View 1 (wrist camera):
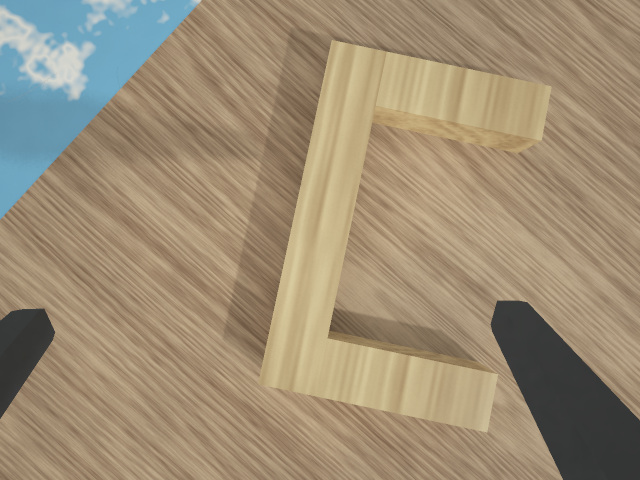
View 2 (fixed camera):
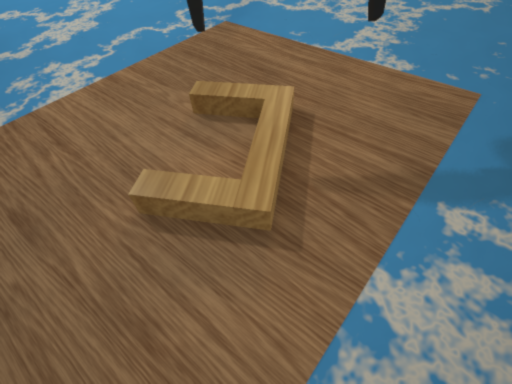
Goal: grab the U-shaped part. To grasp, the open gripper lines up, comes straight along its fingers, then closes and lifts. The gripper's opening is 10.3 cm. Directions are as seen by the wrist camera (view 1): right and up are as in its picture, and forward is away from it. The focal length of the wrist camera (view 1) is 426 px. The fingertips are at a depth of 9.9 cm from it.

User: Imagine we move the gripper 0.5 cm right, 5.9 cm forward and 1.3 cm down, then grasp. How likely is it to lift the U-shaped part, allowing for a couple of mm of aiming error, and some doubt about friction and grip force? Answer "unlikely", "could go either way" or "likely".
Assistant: could go either way
